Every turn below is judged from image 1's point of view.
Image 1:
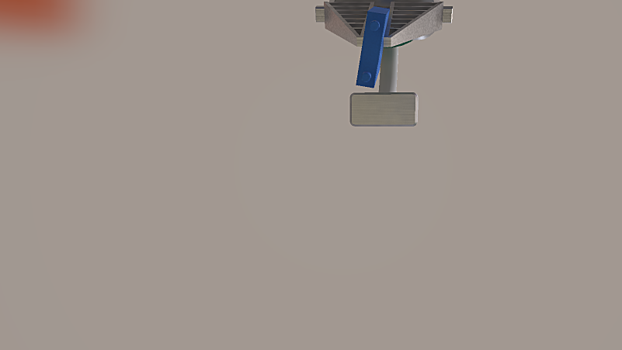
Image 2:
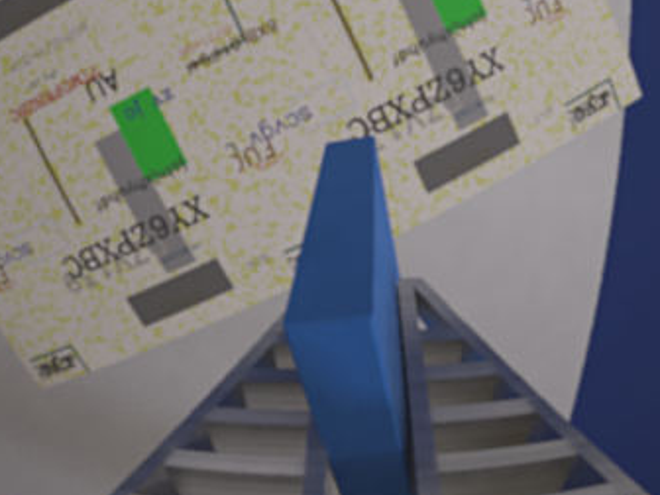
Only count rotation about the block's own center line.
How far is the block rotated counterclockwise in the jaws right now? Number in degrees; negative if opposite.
-9
